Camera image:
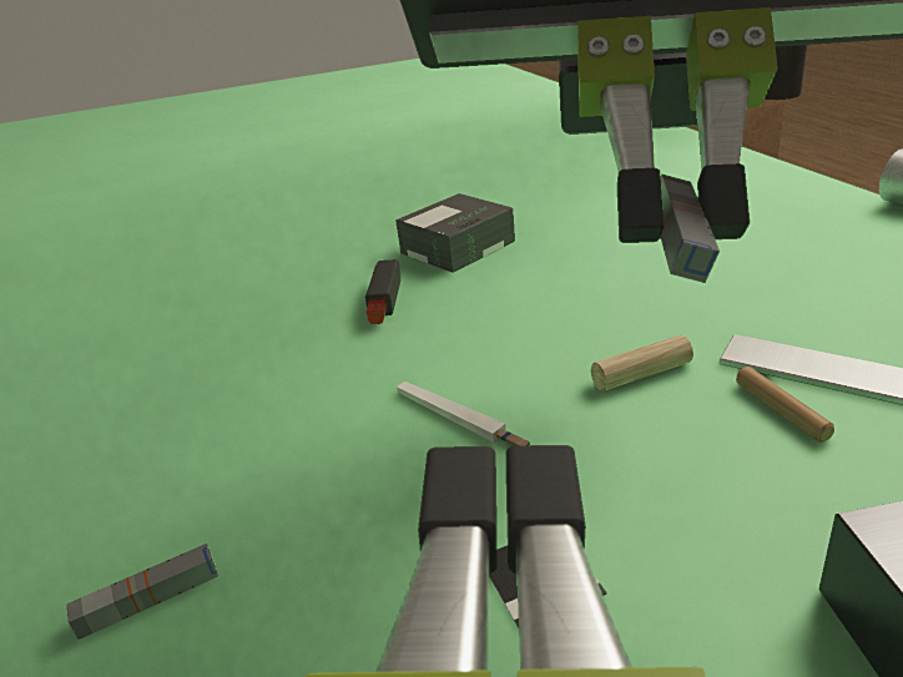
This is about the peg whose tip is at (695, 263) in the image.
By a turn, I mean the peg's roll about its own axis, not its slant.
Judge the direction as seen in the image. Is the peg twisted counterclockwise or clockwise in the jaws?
Clockwise

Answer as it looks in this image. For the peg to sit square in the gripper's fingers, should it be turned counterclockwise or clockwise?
Counterclockwise

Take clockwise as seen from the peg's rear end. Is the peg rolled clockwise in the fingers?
No

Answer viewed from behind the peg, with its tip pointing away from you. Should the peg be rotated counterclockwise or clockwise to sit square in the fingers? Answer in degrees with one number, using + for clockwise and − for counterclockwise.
18

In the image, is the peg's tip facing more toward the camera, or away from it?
Toward
